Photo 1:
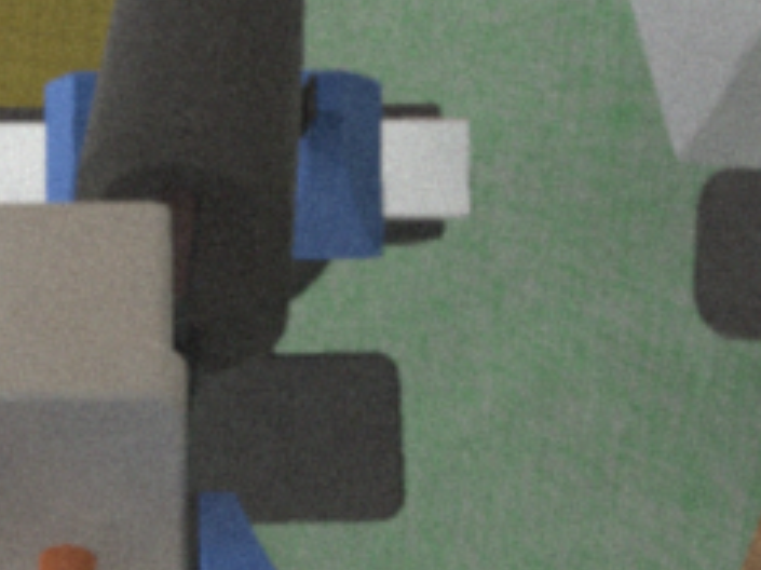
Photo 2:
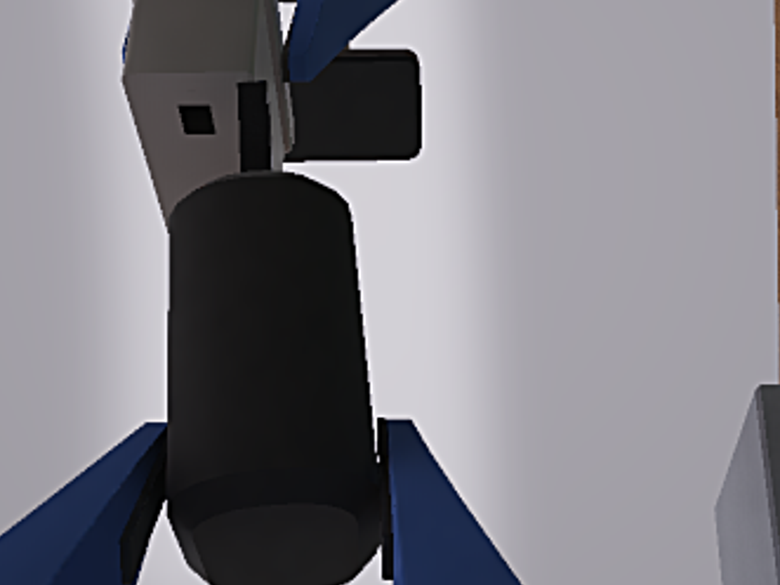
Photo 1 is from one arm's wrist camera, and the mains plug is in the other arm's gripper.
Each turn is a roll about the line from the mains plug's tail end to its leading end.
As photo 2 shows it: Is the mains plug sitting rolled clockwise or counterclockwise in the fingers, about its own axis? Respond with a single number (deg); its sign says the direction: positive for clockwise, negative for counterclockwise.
0
